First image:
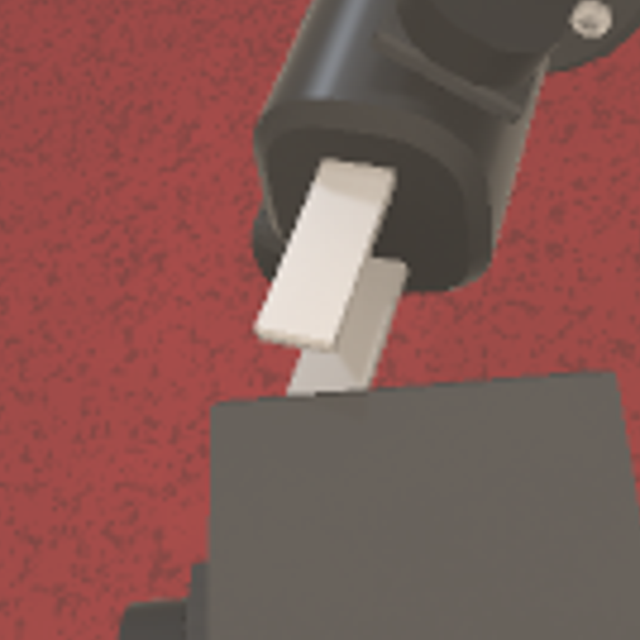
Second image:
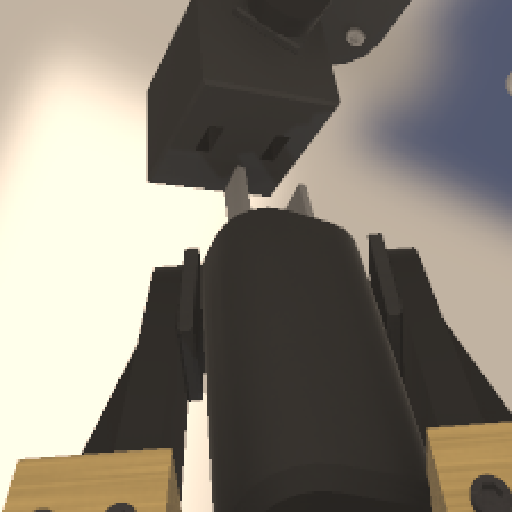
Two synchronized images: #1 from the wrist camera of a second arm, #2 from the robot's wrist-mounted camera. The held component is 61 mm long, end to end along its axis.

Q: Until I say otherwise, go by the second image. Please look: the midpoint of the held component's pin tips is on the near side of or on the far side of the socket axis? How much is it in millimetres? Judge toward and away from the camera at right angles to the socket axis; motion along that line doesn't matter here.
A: 12 mm to the far side
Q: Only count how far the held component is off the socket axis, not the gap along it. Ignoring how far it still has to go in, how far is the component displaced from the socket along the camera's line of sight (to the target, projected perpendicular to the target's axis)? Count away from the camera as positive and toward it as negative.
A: +12 mm
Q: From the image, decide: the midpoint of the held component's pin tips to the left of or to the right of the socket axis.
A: Right
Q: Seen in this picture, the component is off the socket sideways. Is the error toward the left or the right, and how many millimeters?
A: Toward the right, 3 mm
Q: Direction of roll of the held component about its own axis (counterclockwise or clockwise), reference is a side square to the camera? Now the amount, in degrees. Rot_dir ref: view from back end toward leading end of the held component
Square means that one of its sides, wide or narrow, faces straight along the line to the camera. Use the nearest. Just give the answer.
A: 32.7 degrees clockwise
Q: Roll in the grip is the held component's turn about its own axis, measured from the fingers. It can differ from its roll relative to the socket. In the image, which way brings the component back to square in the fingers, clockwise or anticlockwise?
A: anticlockwise
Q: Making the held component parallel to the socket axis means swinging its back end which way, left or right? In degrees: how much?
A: 1.8 degrees left
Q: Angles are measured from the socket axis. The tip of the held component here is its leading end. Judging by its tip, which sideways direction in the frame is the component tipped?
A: Left
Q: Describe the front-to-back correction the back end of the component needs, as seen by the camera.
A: Leaning away from the camera
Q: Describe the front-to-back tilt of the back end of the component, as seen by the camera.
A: Leaning toward the camera
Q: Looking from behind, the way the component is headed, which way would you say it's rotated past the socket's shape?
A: Clockwise.
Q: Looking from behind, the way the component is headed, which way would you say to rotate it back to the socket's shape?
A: Counterclockwise.
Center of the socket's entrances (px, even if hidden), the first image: (427, 447)
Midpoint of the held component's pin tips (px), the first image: (303, 390)
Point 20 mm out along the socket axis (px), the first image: (409, 235)
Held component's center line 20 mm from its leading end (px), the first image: (373, 198)
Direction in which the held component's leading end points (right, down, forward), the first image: [-0.27, 0.66, -0.70]
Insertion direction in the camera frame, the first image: [0.07, 0.76, -0.64]
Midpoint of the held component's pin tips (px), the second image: (265, 187)
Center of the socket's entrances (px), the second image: (242, 143)
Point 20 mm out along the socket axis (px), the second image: (255, 251)
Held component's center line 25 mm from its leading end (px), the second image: (284, 291)
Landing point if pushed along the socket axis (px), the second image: (263, 177)
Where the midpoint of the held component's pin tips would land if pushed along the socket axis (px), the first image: (304, 414)
